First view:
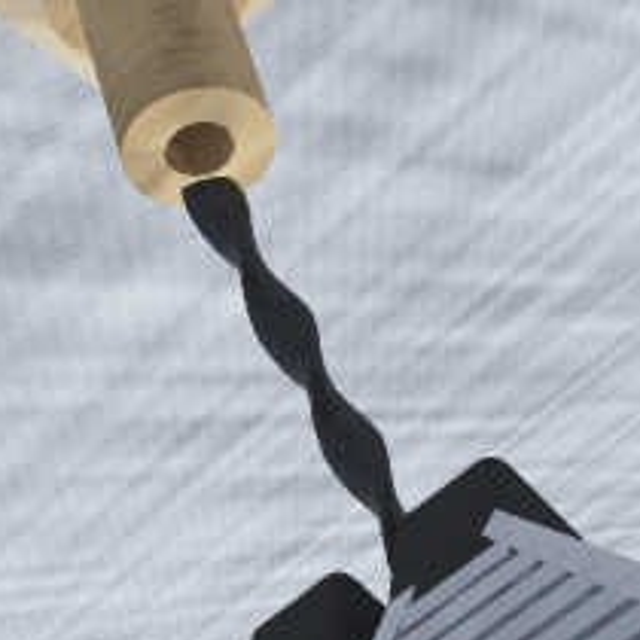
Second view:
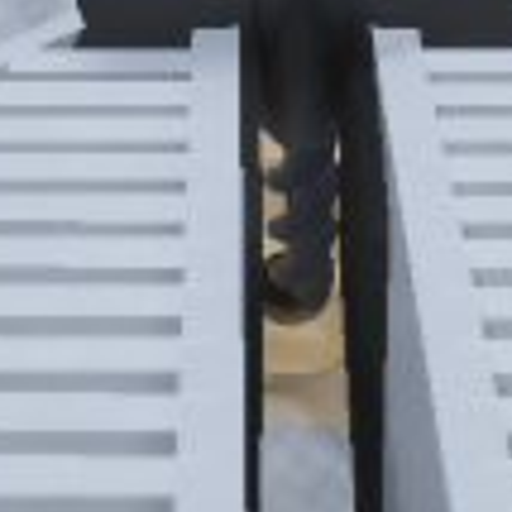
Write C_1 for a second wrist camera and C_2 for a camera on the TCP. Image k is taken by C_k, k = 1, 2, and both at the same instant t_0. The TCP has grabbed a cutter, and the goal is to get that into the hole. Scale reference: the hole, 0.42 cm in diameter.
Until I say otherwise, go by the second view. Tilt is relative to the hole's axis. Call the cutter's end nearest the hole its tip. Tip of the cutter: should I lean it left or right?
Left.
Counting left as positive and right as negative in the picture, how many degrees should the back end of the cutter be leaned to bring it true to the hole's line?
-2°
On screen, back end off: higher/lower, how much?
Higher, 18°
